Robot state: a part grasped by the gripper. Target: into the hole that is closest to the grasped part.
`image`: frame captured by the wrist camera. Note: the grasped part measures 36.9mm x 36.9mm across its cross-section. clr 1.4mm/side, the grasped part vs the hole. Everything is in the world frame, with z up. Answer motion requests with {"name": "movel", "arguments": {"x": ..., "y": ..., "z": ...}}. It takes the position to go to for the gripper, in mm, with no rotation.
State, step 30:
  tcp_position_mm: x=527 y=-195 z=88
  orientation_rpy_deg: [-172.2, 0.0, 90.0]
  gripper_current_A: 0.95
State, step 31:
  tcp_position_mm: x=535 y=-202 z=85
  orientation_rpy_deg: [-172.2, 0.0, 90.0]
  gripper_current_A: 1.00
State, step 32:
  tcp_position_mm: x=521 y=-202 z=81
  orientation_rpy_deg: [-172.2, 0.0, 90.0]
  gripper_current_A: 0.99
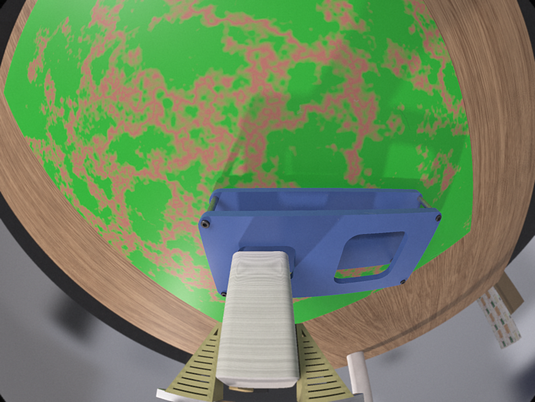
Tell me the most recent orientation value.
[-172.2, 0.0, 90.0]
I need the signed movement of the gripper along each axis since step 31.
x=-14 y=0 z=-4
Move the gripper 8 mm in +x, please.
{"name": "movel", "arguments": {"x": 529, "y": -202, "z": 81}}
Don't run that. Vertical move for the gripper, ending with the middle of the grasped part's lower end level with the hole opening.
{"name": "movel", "arguments": {"x": 521, "y": -202, "z": 77}}
